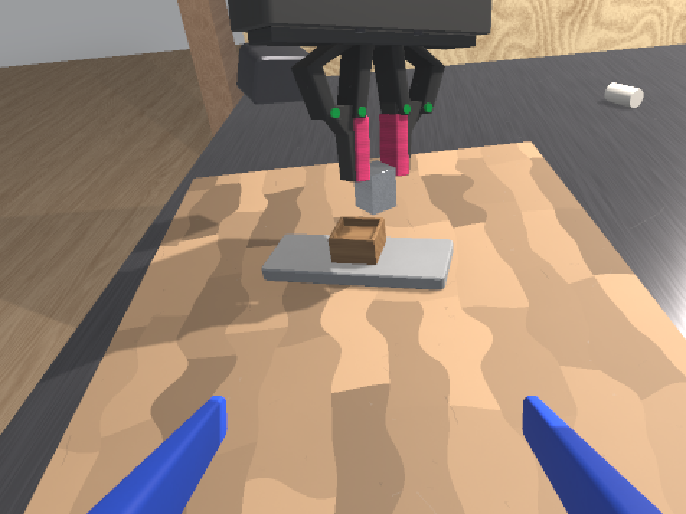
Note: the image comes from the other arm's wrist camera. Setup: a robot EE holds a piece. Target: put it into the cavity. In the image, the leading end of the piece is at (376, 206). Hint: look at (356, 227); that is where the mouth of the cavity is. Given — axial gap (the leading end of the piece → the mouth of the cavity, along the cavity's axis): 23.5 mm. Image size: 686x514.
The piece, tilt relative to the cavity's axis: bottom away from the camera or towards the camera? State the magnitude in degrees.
towards, 1.4°
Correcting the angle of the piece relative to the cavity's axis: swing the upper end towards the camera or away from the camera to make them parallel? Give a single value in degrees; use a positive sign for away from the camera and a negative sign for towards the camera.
-1.4
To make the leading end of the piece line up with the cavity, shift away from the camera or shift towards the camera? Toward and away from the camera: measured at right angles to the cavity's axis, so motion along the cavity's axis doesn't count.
away
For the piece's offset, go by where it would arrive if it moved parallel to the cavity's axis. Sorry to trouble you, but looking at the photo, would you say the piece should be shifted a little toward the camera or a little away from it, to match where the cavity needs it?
away
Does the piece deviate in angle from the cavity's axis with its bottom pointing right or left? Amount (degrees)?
left, 2.7°
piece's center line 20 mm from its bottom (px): (374, 170)
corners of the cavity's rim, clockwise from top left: (343, 218), (380, 219), (371, 238), (332, 237)
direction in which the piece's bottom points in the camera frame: [0.05, 0.83, 0.55]
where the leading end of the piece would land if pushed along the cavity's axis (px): (379, 243)
